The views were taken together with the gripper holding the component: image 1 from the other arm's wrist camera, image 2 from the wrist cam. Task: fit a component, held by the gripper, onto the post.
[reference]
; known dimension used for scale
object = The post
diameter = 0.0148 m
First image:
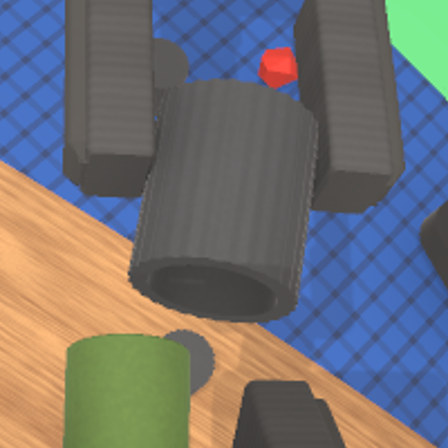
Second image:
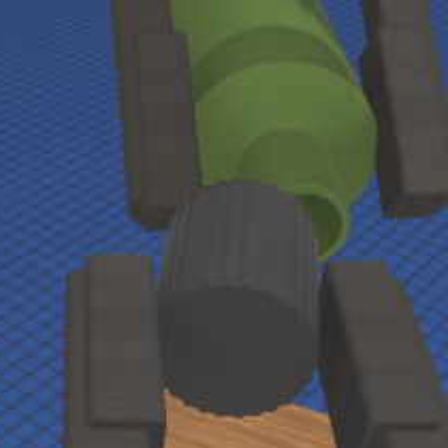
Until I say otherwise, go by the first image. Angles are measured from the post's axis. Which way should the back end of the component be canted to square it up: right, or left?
It should be canted left.

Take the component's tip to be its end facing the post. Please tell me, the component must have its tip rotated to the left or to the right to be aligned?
To the right.

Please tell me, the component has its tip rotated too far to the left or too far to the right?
Too far to the left.

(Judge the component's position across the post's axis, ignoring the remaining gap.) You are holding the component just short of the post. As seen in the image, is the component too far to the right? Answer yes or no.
Yes

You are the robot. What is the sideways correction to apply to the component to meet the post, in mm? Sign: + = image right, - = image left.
-10.1 mm

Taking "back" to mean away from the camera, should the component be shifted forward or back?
back

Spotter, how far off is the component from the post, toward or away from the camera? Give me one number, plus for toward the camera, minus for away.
+0.8 mm
